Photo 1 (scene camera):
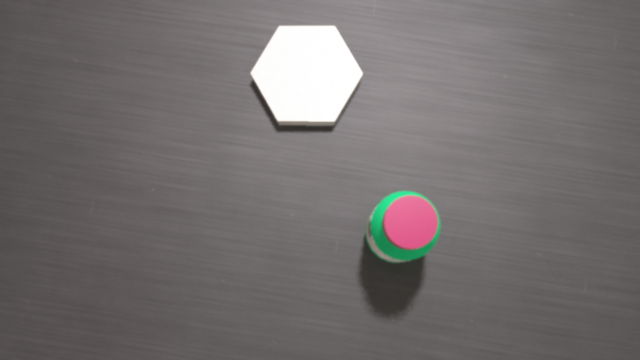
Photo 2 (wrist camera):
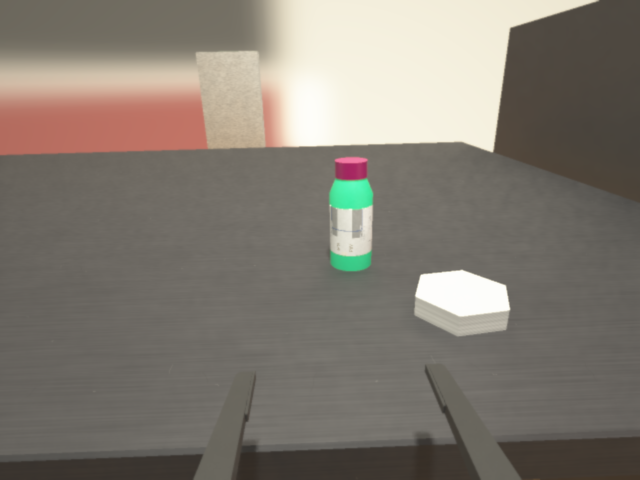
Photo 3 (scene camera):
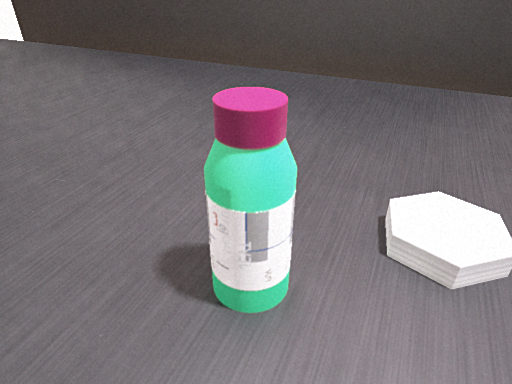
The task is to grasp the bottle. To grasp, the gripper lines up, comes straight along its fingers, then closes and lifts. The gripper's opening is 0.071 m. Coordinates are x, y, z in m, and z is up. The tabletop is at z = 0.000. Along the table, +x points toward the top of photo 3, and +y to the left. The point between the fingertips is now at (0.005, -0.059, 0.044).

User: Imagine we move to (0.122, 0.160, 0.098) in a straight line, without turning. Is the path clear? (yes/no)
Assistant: yes
